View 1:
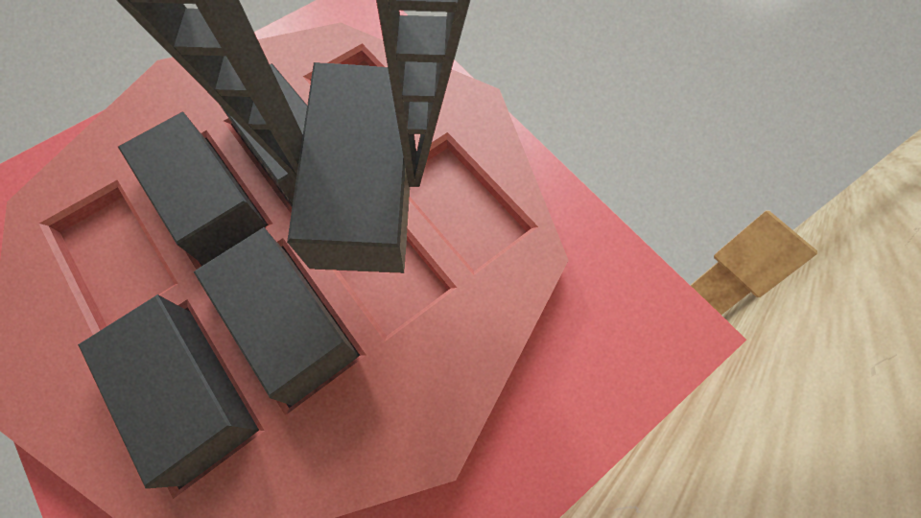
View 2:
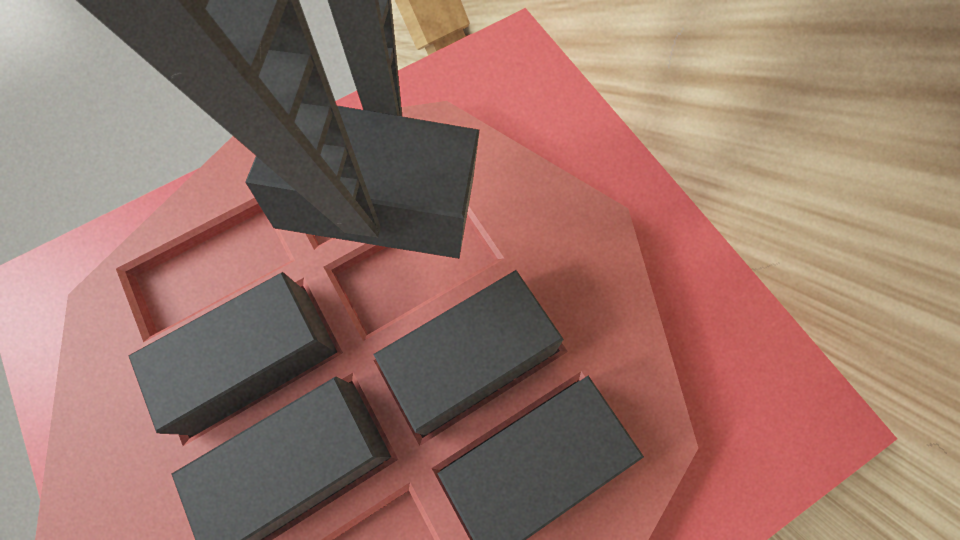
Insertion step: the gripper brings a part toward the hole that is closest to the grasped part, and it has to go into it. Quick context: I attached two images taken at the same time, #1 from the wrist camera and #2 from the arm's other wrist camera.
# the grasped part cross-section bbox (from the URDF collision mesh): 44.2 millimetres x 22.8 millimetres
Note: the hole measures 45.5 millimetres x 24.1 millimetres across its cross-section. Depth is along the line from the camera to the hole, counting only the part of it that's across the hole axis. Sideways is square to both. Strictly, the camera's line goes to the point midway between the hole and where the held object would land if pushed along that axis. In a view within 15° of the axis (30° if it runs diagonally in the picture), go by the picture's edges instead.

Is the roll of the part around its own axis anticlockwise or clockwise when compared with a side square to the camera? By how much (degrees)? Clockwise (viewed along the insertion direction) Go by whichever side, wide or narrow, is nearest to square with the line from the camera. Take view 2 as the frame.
clockwise, 22°
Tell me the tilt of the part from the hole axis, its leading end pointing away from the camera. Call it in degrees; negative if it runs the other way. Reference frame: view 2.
-1
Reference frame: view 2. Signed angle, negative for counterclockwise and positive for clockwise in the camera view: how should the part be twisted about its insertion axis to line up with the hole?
-40°
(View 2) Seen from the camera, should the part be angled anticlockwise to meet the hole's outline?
Yes
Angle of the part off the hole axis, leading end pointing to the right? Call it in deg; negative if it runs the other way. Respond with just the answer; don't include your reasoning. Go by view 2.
-7
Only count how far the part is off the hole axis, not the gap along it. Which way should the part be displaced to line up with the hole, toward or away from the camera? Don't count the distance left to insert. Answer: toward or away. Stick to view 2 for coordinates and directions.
toward
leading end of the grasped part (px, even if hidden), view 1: [365, 189]
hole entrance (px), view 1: [376, 256]
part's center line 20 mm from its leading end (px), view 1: [354, 149]
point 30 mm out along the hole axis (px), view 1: [356, 210]
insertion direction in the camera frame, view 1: [0.01, 0.39, 0.92]
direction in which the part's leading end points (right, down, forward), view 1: [-0.07, 0.30, 0.95]
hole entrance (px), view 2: [413, 262]
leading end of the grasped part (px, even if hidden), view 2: [378, 204]
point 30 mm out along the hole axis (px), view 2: [396, 219]
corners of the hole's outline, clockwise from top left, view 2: [329, 268], [457, 197], [497, 257], [365, 334]
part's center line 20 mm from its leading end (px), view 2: [368, 154]
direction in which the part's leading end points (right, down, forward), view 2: [-0.08, 0.40, 0.91]
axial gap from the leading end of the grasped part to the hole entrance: 32.6 mm
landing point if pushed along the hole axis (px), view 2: [400, 253]
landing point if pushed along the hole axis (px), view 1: [385, 243]
